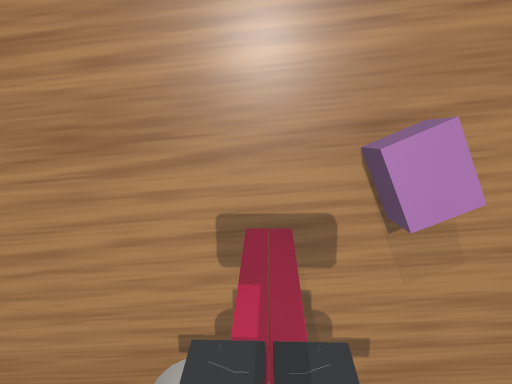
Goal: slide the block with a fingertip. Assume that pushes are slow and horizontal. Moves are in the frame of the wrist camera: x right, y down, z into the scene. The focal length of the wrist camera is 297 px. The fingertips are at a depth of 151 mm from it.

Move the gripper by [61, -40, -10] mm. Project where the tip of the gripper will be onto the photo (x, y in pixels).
[399, 166]

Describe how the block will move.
It slides, and turns clockwise by about 25° (seen from above).
